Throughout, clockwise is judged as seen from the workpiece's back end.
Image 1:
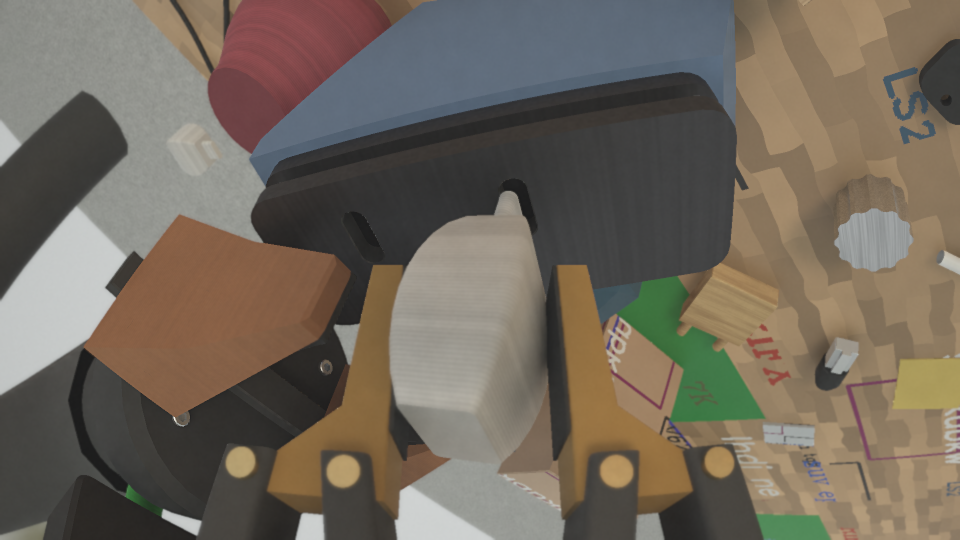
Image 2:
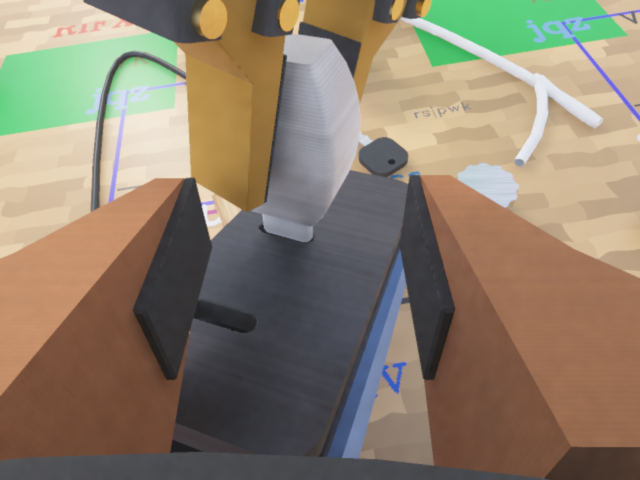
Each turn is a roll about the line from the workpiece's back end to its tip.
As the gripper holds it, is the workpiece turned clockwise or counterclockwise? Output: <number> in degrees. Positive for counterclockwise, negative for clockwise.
14.2
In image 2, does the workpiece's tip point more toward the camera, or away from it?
Away
